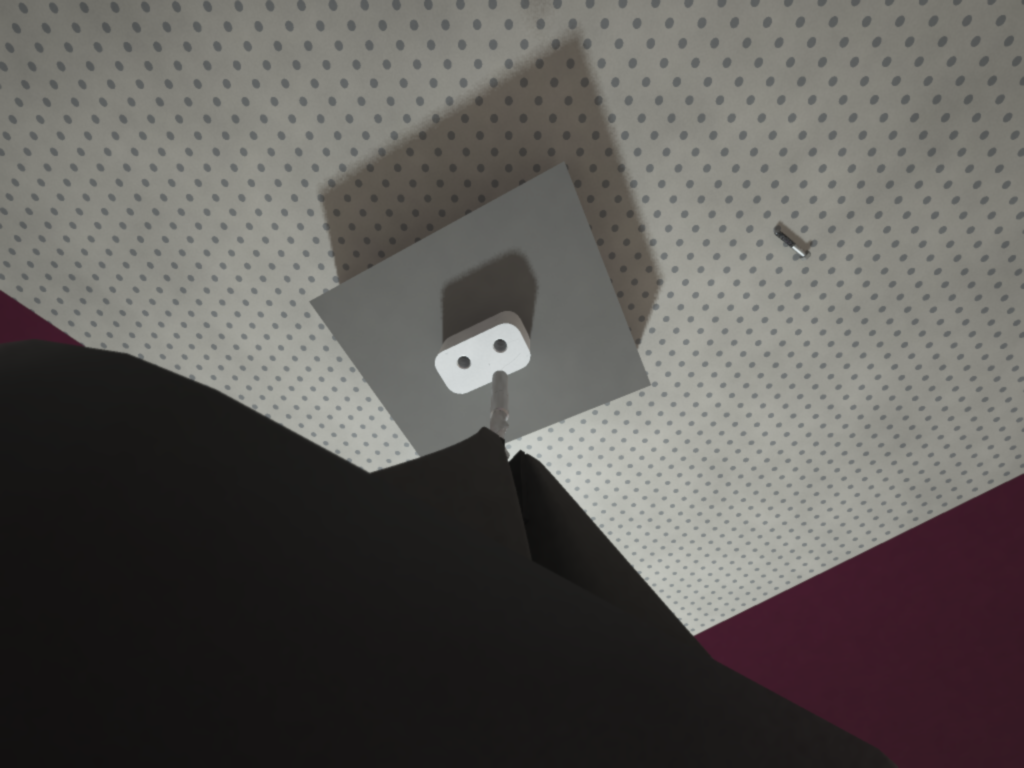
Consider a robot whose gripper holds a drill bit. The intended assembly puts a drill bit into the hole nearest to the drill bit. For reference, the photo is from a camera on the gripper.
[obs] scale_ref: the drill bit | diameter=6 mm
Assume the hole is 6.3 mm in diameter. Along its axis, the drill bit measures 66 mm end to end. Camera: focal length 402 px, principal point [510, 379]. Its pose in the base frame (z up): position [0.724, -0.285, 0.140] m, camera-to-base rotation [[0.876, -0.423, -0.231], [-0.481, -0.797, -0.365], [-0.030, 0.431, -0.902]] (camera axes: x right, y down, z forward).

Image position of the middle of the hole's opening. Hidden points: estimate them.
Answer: [500, 345]
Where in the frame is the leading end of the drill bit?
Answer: [500, 376]
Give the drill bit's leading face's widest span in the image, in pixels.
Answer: 12
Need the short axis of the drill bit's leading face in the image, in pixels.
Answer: 11
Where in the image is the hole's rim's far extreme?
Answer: [499, 351]
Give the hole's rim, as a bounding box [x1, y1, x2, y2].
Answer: [493, 339, 506, 351]
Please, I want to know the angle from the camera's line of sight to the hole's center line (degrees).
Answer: 21
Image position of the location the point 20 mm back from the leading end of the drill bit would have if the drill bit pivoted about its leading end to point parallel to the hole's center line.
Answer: [496, 401]
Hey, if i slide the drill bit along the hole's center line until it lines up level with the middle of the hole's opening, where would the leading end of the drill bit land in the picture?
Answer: [504, 343]
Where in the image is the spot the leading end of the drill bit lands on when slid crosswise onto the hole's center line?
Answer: [495, 379]
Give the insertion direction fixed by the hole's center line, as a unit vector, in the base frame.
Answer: [0.00, 0.00, -1.00]
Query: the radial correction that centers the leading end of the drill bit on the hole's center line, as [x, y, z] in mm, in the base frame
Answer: [-2.2, 0.0, 0.0]
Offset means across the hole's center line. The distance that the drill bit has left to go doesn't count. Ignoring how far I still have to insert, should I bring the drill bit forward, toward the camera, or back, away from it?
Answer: I should bring it back.
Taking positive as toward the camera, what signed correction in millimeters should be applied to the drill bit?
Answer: -1.3 mm
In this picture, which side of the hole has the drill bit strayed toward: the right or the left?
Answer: It has strayed toward the right.
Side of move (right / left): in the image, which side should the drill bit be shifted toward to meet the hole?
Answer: Left
